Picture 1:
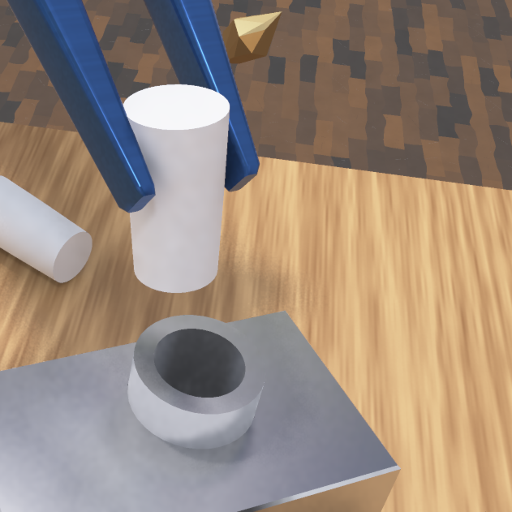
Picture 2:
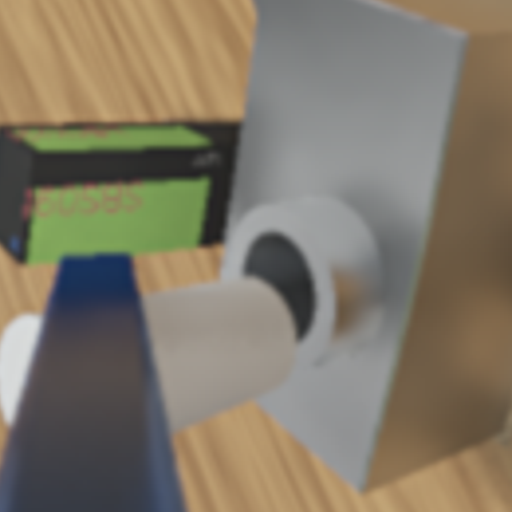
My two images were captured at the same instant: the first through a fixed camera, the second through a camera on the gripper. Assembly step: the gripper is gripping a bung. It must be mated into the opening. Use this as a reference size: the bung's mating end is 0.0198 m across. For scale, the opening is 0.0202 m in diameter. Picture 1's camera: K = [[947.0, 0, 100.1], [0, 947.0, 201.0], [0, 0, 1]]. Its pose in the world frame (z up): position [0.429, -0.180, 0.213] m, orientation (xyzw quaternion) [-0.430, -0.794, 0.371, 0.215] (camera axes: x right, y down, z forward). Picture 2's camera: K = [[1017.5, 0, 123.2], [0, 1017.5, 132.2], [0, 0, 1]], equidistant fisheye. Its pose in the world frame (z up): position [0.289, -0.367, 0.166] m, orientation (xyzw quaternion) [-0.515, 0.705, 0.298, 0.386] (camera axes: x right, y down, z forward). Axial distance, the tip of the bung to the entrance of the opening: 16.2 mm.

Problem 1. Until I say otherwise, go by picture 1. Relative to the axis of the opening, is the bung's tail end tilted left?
yes

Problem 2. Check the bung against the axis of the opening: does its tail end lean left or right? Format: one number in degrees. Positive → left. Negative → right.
+9

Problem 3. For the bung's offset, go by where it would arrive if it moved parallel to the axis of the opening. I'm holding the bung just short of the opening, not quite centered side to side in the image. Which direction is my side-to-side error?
Leftward.

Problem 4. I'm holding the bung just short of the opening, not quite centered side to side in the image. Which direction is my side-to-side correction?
Rightward.

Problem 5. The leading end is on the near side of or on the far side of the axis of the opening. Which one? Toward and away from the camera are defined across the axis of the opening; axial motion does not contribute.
far side

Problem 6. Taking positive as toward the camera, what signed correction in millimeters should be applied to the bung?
+10.0 mm

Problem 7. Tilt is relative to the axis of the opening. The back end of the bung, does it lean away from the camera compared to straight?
Yes

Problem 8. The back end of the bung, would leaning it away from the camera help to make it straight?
No
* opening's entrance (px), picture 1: [199, 361]
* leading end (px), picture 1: [175, 268]
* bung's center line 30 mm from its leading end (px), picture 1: [175, 145]
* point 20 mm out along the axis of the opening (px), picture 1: [215, 295]
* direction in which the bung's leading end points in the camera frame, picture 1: [0.04, 0.86, 0.51]
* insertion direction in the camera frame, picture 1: [-0.10, 0.79, 0.61]
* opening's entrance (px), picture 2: [278, 288]
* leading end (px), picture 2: [250, 335]
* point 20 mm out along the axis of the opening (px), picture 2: [180, 311]
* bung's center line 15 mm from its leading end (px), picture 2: [178, 357]
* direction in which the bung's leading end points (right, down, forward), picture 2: [0.76, -0.07, 0.65]
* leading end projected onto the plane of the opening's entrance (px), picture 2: [331, 314]
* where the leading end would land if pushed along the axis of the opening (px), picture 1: [165, 321]
